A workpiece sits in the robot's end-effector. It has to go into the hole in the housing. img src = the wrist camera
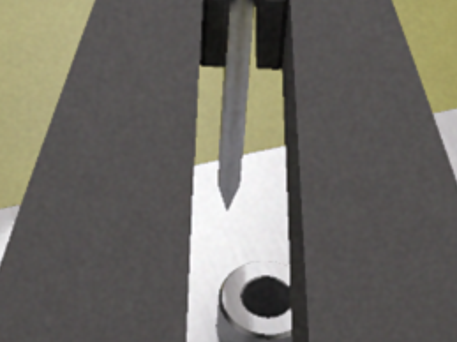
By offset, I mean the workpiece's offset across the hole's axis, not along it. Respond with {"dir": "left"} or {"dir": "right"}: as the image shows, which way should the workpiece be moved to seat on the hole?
{"dir": "right"}
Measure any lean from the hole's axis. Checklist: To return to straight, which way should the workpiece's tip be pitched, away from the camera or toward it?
The tip should be pitched 4° away from the camera.
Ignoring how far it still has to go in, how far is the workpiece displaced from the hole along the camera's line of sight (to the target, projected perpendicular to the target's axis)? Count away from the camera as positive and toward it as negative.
+9.8 mm
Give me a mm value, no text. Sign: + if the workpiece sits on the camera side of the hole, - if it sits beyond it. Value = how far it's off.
-9.8
